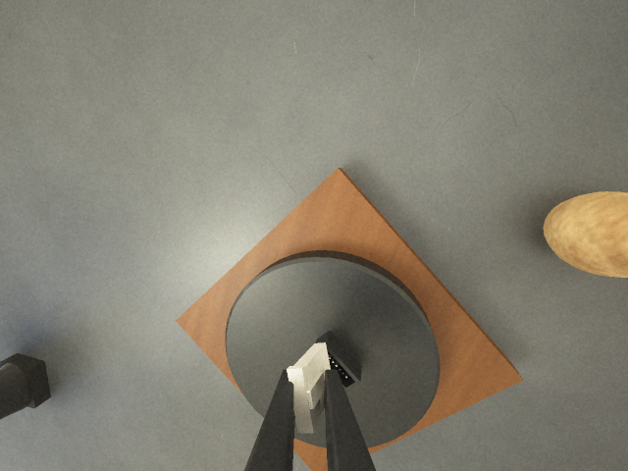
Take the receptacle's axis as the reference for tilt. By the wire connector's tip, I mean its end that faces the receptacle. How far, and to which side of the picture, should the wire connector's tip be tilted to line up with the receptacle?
10° to the left

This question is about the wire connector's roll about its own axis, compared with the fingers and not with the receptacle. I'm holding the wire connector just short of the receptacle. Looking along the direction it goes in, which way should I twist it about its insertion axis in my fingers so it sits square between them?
Clockwise

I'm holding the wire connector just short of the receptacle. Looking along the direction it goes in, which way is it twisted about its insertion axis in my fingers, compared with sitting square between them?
Counterclockwise

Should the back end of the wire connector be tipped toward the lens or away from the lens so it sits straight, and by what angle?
Away from the lens, 11°

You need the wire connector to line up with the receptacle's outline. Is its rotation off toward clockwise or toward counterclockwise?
It's off toward clockwise.

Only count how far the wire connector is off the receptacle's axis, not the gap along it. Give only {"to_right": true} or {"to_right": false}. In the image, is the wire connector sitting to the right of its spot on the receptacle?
{"to_right": false}

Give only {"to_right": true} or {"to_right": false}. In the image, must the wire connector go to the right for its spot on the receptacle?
{"to_right": true}

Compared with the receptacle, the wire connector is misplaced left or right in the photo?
Left

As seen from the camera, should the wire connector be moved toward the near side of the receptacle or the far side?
far

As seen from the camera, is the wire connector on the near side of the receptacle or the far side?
near
